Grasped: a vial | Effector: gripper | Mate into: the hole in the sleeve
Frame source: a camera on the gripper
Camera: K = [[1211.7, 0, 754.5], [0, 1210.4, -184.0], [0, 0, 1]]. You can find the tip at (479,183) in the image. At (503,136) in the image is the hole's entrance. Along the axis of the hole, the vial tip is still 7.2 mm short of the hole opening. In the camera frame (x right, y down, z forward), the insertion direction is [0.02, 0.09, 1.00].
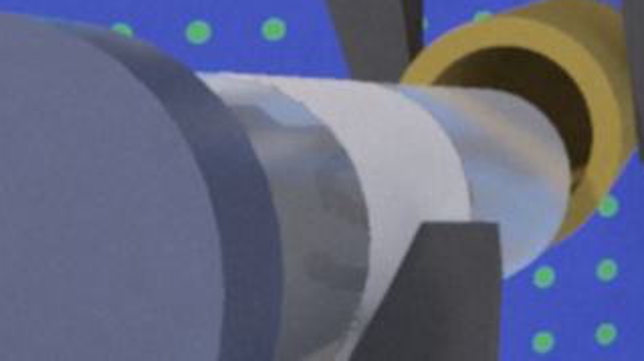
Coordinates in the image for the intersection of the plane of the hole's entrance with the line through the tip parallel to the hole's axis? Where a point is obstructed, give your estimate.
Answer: (493,172)
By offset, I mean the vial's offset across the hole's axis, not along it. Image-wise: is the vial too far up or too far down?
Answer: Too far down
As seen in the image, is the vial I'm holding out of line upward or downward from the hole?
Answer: downward
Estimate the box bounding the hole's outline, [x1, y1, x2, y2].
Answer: [413, 45, 593, 228]
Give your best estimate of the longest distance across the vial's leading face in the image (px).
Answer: 174 px
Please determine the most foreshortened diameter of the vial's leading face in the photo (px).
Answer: 161 px
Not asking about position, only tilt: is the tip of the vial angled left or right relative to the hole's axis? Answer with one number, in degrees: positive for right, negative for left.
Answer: 0
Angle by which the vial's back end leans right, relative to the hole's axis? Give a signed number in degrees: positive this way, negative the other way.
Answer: 0
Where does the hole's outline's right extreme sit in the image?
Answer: (593,136)
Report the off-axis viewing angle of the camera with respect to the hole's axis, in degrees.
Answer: 16°
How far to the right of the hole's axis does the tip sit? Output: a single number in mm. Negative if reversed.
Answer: -1.3
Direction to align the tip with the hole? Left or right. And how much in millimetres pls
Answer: right, 1.3 mm
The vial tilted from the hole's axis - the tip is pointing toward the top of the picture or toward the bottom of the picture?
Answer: down
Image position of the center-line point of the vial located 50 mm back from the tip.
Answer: (340,218)
